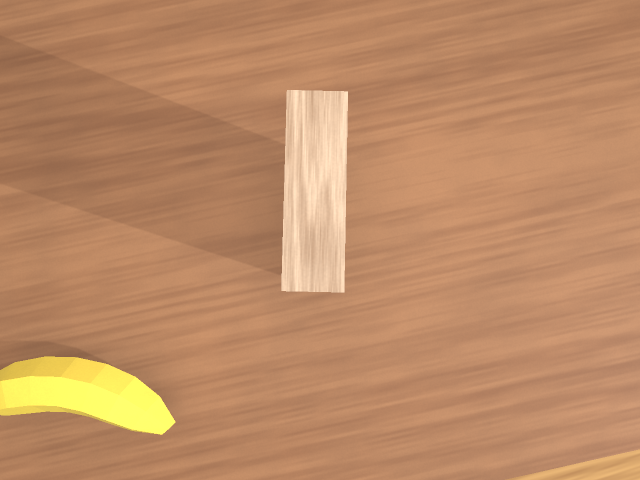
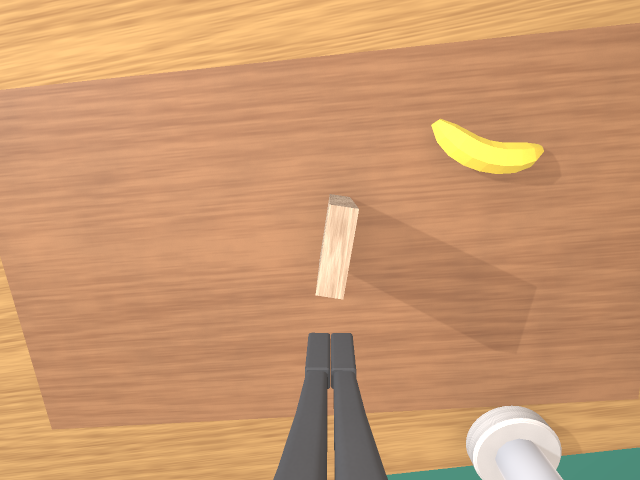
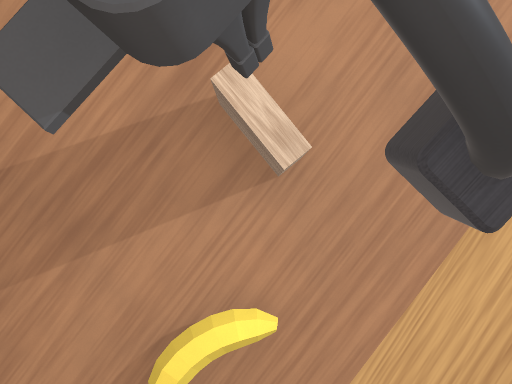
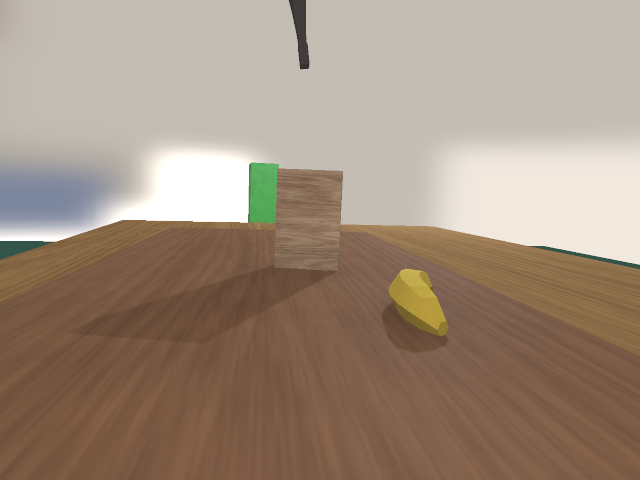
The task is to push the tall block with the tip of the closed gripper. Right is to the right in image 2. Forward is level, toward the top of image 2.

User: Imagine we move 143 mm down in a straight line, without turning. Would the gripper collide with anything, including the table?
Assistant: Yes.
